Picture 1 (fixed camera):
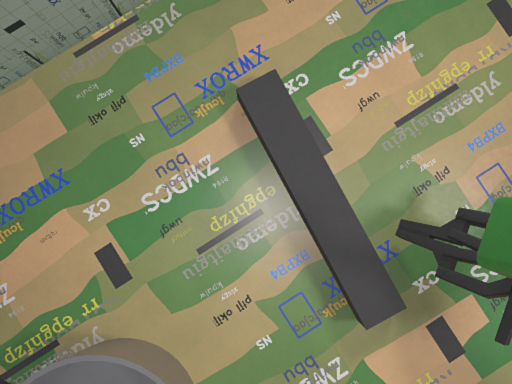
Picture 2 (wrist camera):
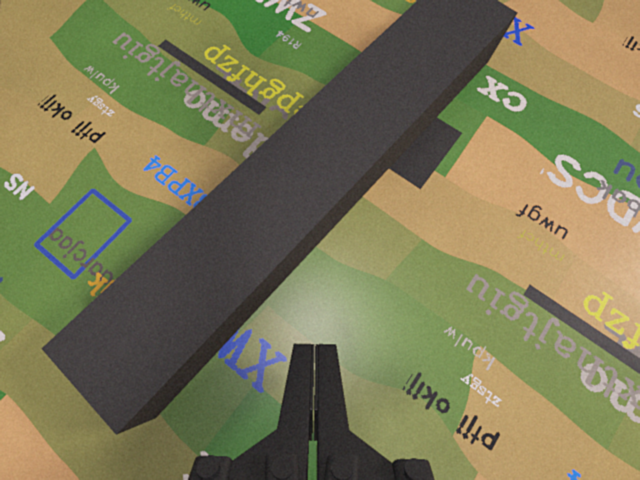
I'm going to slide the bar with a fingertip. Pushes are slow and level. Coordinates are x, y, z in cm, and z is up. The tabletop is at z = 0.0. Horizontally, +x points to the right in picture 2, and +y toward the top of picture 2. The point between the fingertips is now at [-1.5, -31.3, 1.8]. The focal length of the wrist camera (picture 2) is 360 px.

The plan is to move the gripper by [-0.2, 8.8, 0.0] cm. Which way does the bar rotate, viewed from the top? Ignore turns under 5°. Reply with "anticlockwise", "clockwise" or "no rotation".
clockwise

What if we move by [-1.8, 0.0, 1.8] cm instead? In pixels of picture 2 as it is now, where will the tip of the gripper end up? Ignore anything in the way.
[246, 359]

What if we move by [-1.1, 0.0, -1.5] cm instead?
[282, 357]
